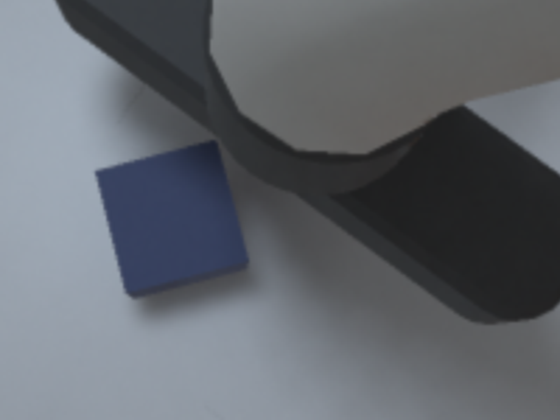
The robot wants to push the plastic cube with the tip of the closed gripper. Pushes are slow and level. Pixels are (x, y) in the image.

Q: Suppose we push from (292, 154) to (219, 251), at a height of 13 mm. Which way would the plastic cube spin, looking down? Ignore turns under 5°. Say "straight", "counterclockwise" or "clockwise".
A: clockwise
